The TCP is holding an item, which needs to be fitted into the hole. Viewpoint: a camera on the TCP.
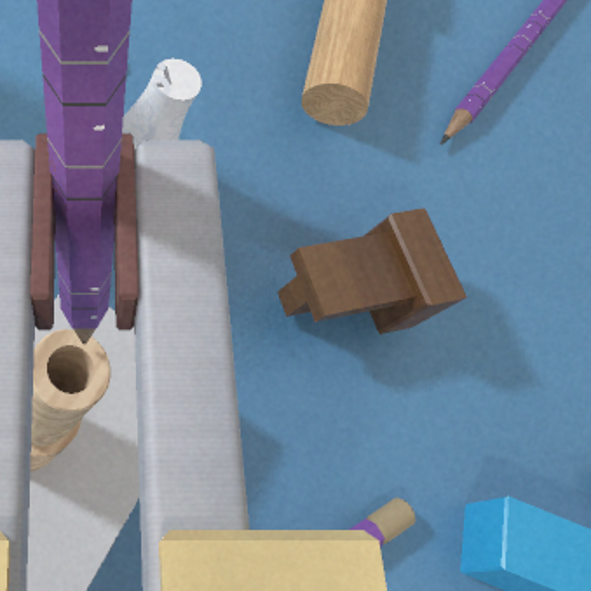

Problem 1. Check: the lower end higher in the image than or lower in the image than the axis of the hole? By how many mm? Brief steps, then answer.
Lower end at [84, 342], hole at [70, 369]
Gap along the axis ≈ 2.1 mm
Pushed straight in, it lands at [82, 345]
Its miss has a component of 24.0 px up in the image
Scale that way ≈ 5.2 px/mm
Offset = 24.0 / 5.2 = 4.6 mm
Answer: Higher, 4.6 mm
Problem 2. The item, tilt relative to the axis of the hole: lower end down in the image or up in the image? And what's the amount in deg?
Down, 1 degree
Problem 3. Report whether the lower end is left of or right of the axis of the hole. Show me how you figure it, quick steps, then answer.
Lower end at [84, 342], hole at [70, 369]
Gap along the axis ≈ 2.1 mm
Pushed straight in, it lands at [82, 345]
Its miss has a component of 11.5 px right
Scale that way ≈ 5.15 px/mm
Offset = 11.5 / 5.15 = 2.2 mm
Answer: Right
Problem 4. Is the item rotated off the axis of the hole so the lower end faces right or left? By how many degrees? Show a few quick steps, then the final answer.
Lower end at [84, 342]
50 mm back along its center line: [84, 232]
If it were straight, that would be at [158, 239]
The difference has a component of 72.5 px left
At about 7.12 px/mm, that's 72.5 / 7.12 = 10.2 mm
Its tail end leans asin(10.2 / 50) = 12° that way, so its lower end points right
Answer: Right, 12 degrees
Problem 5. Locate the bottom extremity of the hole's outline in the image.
[70, 393]
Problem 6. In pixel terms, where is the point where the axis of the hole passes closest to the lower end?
[72, 366]
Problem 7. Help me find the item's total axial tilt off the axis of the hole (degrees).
12 degrees
